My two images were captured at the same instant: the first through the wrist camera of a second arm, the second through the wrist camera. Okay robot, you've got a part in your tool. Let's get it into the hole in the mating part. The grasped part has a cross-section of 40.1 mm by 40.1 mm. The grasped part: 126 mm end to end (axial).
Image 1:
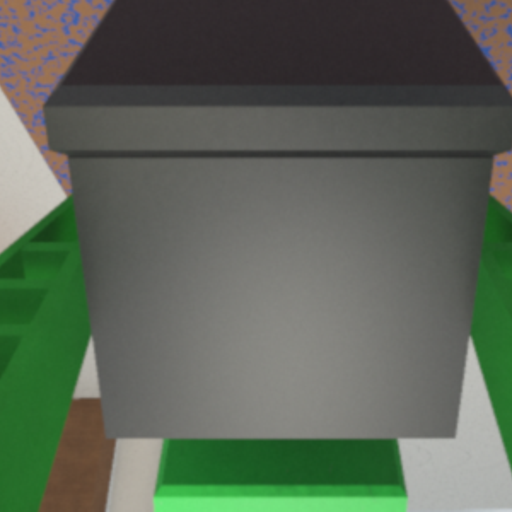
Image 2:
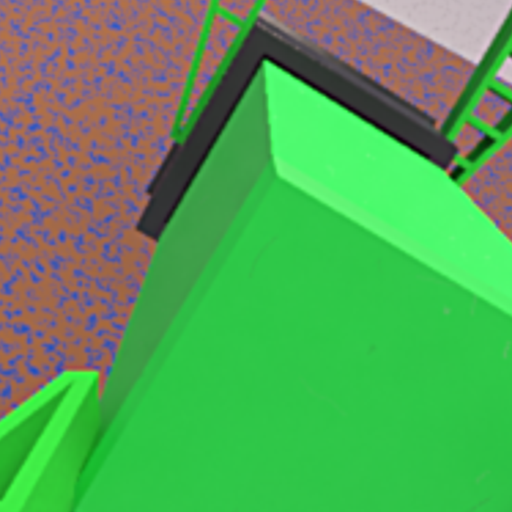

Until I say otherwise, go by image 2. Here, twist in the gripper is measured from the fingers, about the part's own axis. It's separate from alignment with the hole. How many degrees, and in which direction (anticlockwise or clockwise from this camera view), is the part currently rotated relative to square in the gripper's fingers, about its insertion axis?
29°, clockwise
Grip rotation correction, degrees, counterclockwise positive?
+29°
